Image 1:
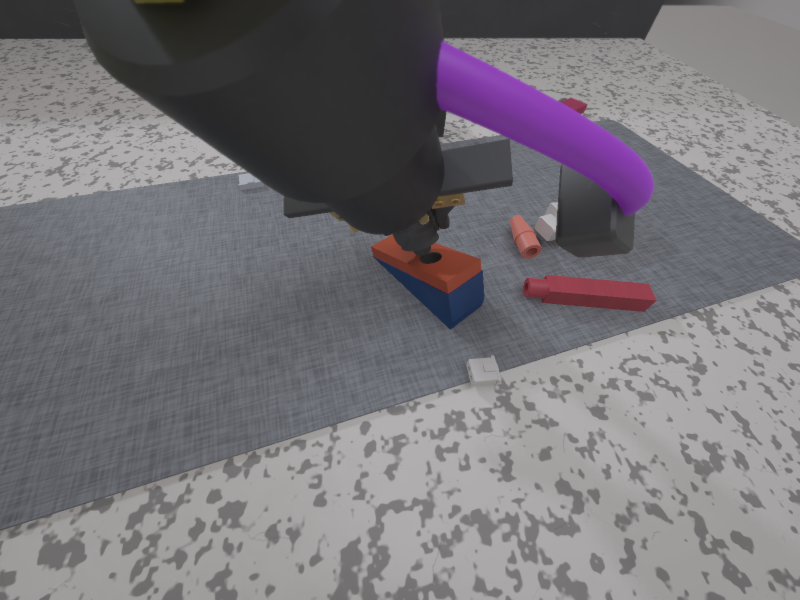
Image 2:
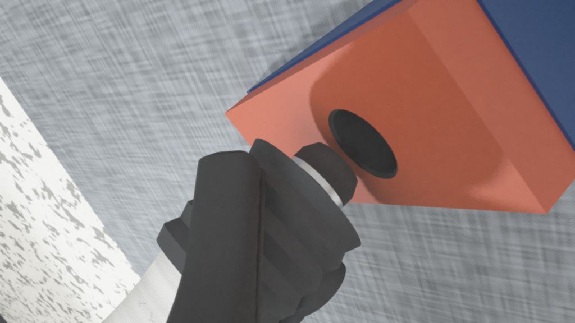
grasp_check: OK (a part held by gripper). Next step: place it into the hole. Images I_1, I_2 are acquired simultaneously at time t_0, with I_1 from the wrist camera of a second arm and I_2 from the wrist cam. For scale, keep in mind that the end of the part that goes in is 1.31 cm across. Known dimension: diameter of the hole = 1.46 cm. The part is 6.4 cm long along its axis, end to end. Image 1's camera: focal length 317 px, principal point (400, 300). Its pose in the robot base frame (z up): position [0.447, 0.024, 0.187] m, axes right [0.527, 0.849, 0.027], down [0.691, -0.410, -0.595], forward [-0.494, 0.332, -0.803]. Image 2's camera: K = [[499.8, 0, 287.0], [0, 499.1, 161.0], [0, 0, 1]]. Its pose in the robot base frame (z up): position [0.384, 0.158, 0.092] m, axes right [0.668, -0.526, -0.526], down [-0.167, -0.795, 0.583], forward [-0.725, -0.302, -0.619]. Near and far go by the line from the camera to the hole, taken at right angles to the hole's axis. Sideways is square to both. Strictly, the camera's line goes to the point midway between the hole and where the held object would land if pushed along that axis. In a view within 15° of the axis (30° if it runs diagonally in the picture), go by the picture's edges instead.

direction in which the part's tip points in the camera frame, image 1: [0.30, 0.79, 0.53]
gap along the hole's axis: 3 mm
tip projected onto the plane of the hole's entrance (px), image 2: (348, 151)
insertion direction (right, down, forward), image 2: [0.70, -0.64, 0.31]
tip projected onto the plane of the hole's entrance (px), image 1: (423, 256)
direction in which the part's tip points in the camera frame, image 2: [0.71, -0.68, 0.19]
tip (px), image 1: (423, 251)
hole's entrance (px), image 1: (430, 257)
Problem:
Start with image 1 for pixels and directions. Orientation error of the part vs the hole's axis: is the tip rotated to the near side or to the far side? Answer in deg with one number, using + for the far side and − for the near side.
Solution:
-4
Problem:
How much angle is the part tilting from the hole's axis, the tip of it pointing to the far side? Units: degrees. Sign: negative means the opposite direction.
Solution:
-4
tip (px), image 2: (336, 163)
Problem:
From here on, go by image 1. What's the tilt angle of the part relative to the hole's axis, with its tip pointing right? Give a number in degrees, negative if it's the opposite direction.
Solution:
6
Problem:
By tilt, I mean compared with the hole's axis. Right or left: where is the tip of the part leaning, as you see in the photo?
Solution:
right
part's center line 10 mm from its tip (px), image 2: (298, 200)
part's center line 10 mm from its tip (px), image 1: (419, 239)
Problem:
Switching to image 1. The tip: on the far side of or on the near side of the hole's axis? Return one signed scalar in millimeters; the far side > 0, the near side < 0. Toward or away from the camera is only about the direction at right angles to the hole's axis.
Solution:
4
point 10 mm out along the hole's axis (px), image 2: (322, 182)
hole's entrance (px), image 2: (361, 144)
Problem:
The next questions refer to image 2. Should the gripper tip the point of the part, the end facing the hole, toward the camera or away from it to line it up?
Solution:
Away from it
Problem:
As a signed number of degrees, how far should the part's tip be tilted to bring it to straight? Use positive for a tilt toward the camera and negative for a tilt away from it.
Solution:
-7°
